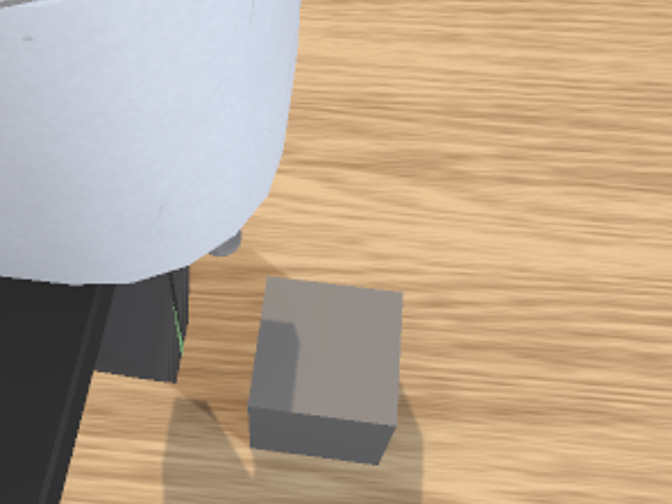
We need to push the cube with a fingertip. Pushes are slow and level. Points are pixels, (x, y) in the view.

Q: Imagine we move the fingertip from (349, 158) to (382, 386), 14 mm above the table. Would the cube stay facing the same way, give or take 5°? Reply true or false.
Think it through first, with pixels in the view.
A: In the view, it goes mostly down.
The center of mass is at (323, 372).
The push's line passes right of the center of mass.
Pushing down, right of the center of mass, turns it clockwise.
Answer: false
